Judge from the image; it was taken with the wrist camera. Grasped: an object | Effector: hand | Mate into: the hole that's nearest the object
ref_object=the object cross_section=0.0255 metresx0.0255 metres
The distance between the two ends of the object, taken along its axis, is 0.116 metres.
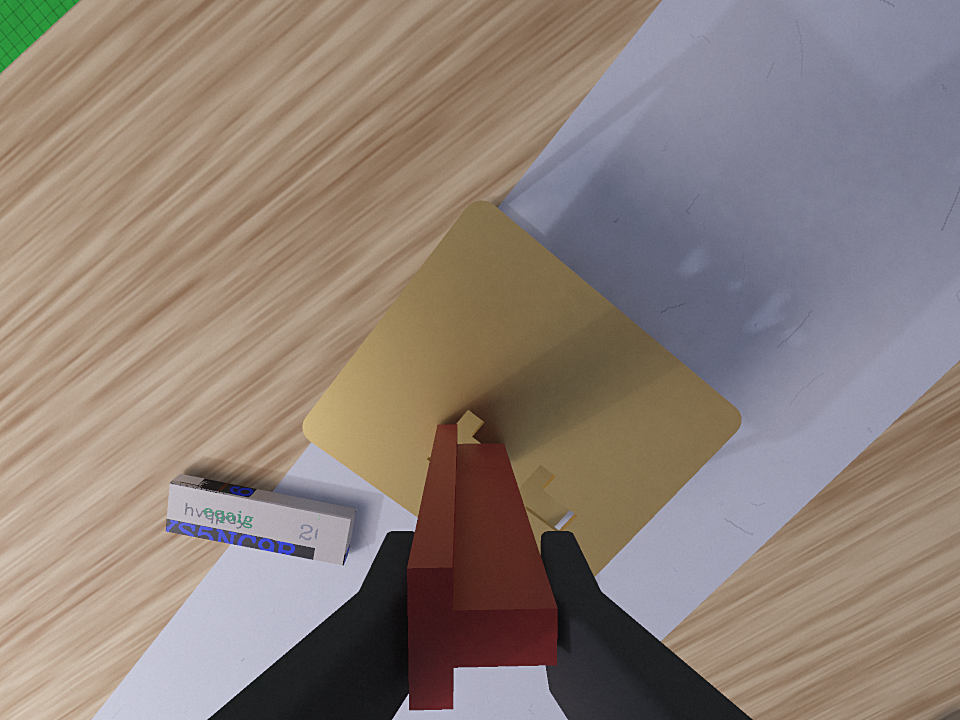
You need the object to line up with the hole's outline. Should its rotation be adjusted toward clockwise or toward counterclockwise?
It should be adjusted toward clockwise.

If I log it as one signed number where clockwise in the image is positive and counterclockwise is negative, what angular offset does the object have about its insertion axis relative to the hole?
-39°

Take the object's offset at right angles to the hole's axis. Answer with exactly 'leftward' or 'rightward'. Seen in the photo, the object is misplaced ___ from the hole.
leftward

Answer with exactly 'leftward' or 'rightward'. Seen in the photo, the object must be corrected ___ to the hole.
rightward

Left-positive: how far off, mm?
0.9 mm

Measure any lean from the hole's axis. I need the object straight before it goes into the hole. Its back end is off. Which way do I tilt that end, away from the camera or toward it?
Away from the camera.

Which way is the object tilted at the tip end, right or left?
Left

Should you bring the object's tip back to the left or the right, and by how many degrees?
The right, 2°

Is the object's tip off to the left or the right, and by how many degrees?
The left, 2°
